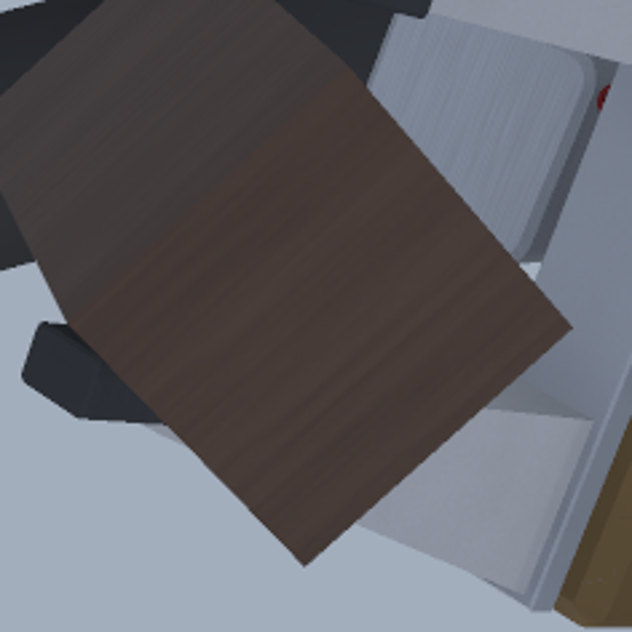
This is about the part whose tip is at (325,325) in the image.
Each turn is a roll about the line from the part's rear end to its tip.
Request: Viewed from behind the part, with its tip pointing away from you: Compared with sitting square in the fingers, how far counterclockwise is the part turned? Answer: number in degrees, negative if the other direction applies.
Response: +29.4

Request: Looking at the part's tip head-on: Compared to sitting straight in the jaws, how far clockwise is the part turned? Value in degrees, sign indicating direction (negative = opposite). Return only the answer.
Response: +29.4
